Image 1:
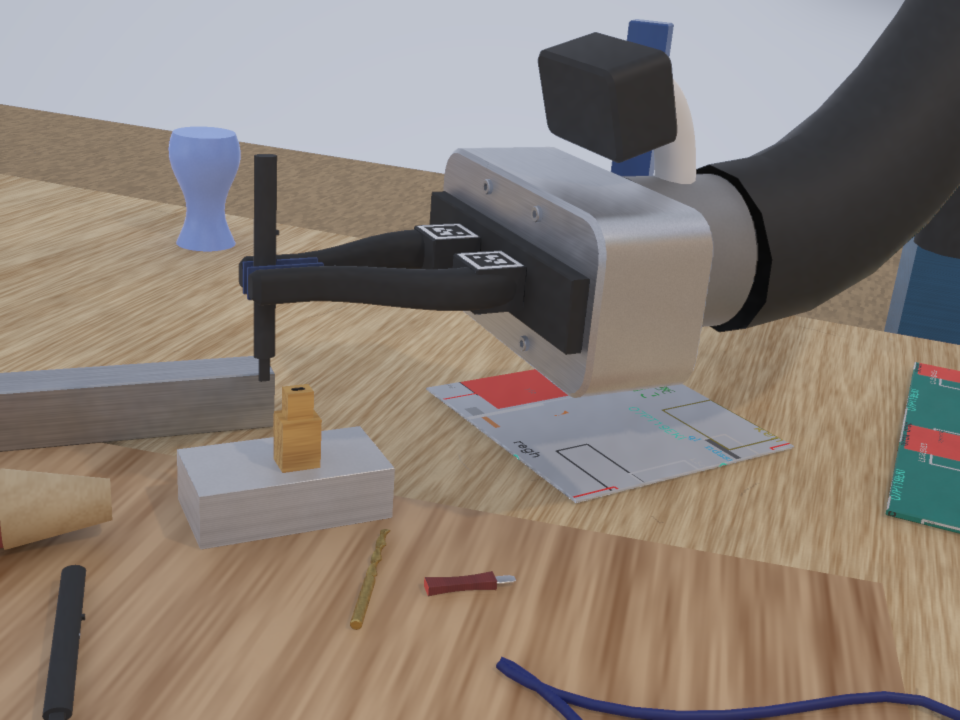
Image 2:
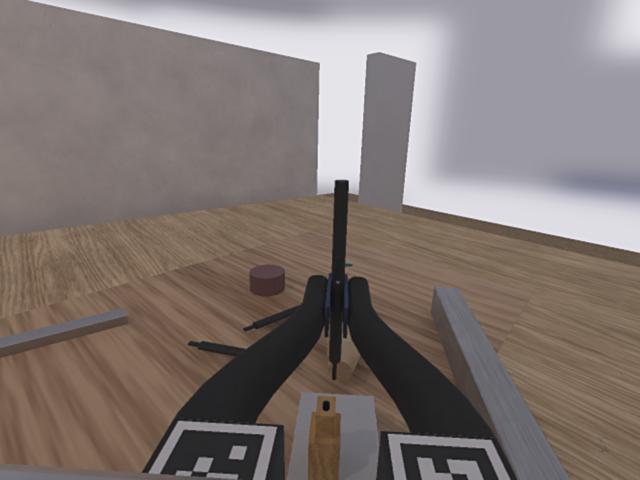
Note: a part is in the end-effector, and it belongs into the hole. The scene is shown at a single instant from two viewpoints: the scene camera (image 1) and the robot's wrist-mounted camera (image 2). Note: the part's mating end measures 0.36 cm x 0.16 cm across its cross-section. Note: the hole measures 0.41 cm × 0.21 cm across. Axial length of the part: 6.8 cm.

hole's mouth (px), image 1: [298, 389]
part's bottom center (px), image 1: [264, 380]
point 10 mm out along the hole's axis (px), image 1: [298, 358]
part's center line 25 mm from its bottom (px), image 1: [264, 302]
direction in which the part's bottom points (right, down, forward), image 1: [-0.08, 0.92, 0.37]
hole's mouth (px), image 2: [326, 405]
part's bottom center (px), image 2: [334, 376]
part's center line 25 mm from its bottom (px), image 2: [336, 313]
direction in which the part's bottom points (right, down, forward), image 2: [-0.03, 0.95, 0.30]
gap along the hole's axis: 3.0 mm
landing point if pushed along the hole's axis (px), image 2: [333, 384]
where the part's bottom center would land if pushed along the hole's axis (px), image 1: [264, 389]
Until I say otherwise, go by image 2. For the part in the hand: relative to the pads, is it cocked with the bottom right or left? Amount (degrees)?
0°
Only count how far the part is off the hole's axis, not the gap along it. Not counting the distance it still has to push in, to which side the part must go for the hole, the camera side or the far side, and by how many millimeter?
To the camera side, 9.9 mm.
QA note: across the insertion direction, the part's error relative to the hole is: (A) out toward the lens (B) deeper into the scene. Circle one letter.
B
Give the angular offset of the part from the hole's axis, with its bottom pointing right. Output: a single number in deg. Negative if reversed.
0
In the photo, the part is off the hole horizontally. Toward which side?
The right side
